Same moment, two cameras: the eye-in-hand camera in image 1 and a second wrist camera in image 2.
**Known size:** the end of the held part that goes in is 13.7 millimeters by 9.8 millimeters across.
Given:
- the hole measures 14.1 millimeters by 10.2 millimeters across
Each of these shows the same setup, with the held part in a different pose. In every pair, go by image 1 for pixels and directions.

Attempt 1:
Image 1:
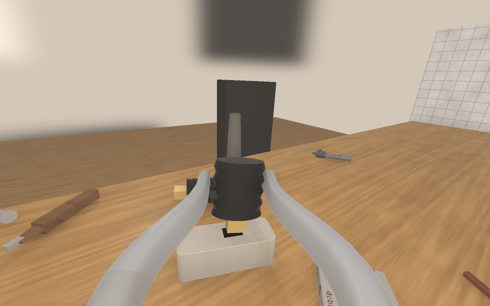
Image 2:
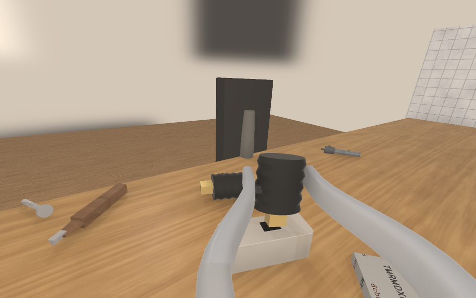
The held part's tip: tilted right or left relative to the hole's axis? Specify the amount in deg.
2 deg left
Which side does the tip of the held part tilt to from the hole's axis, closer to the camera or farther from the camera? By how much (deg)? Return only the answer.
11 deg closer
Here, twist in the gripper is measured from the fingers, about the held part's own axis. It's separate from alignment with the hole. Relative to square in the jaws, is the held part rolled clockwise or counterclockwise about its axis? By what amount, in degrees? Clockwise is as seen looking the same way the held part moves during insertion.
9 deg counterclockwise
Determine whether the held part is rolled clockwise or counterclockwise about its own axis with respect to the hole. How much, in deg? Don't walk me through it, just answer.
3 deg clockwise
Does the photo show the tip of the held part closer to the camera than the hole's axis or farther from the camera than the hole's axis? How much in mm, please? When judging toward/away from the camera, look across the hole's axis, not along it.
4.4 mm closer
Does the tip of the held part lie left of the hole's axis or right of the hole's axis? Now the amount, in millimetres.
2.3 mm right
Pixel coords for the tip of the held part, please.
[235, 229]
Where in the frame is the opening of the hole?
[232, 231]

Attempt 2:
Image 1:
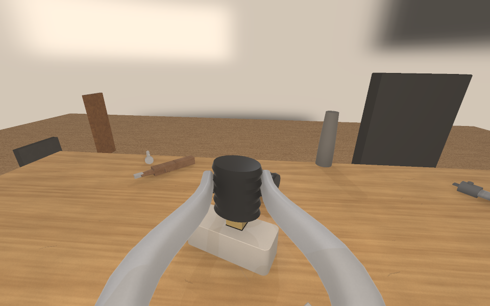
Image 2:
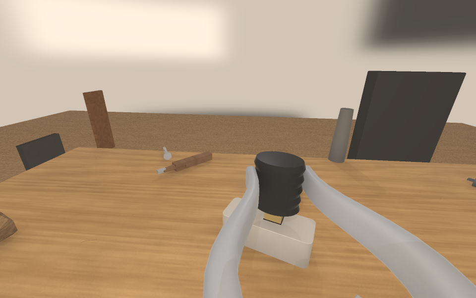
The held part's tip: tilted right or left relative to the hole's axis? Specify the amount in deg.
0 deg
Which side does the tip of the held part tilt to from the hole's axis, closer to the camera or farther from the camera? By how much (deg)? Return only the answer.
0 deg
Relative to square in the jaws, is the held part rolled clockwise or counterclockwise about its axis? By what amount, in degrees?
28 deg clockwise
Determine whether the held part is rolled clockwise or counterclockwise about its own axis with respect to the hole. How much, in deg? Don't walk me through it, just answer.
0 deg
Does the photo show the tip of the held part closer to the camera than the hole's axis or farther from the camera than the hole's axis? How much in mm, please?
0.1 mm farther
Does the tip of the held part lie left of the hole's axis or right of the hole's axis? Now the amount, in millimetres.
0.0 mm
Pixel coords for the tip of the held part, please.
[236, 223]
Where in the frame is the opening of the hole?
[236, 223]

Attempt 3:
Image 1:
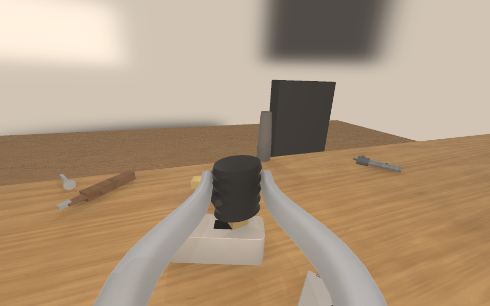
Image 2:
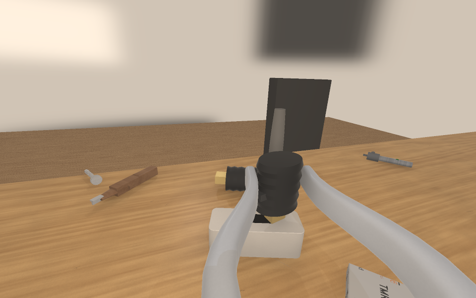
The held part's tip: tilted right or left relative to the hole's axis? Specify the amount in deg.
1 deg right
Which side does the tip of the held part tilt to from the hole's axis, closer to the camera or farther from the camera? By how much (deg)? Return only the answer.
2 deg farther
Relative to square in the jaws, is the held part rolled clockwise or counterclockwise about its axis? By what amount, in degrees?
27 deg counterclockwise
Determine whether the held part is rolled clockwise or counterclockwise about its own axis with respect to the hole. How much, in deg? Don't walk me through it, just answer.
31 deg counterclockwise
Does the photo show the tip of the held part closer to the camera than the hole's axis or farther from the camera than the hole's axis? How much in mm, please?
0.5 mm farther
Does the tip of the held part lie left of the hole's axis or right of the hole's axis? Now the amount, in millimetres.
10.9 mm right
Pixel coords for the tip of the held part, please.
[237, 223]
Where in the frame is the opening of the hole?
[223, 224]
